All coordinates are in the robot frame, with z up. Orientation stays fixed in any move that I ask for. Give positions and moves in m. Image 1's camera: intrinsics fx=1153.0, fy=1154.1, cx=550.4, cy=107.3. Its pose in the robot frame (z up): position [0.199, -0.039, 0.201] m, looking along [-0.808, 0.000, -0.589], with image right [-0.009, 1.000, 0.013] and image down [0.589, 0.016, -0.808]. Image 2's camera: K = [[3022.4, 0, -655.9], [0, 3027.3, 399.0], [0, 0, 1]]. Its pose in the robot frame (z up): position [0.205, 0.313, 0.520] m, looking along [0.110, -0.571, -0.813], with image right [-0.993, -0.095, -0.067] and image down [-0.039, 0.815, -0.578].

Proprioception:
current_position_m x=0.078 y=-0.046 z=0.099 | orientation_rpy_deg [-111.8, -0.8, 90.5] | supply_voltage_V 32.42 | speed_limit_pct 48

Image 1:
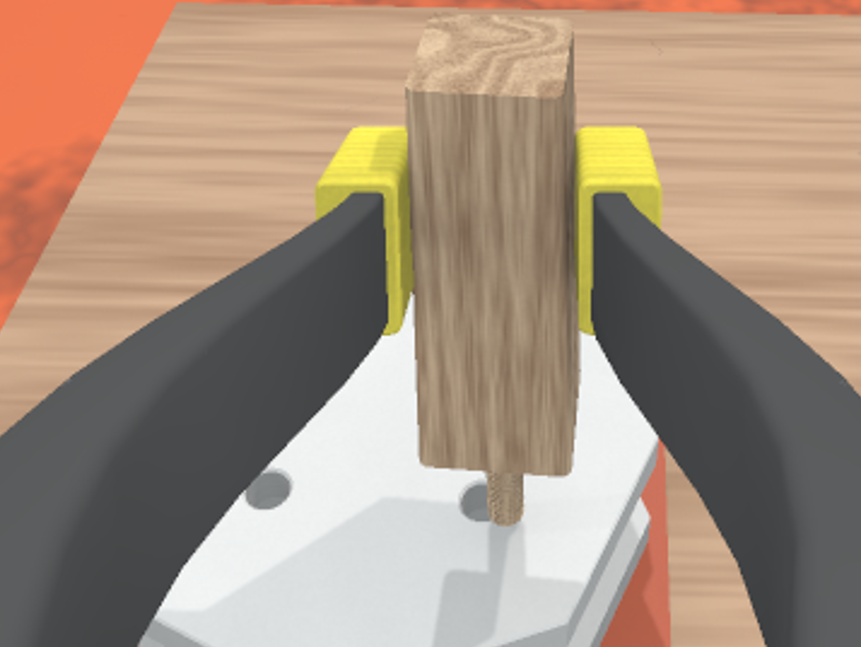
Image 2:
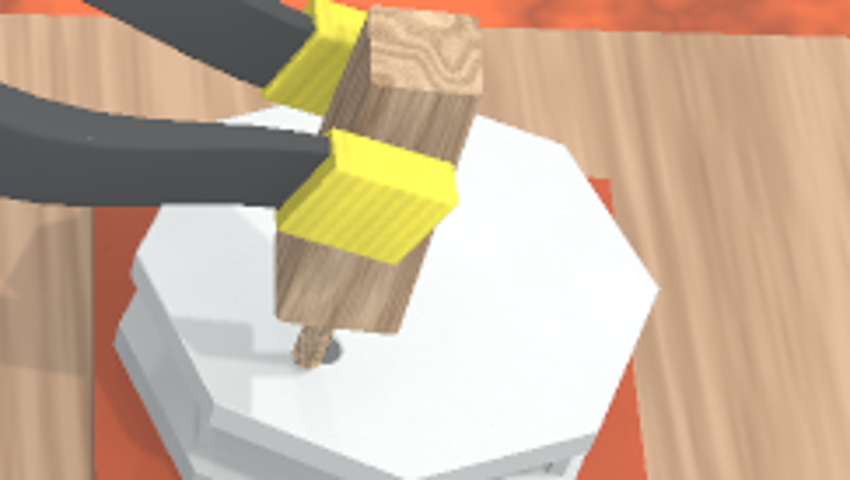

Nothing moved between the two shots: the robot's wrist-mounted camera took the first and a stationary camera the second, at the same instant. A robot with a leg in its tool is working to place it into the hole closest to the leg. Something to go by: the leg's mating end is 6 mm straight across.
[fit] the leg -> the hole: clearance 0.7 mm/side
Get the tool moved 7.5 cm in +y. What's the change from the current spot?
x=0.000 y=0.075 z=0.000
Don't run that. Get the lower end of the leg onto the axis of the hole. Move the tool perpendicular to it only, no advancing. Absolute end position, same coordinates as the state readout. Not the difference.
x=0.075 y=-0.050 z=0.099
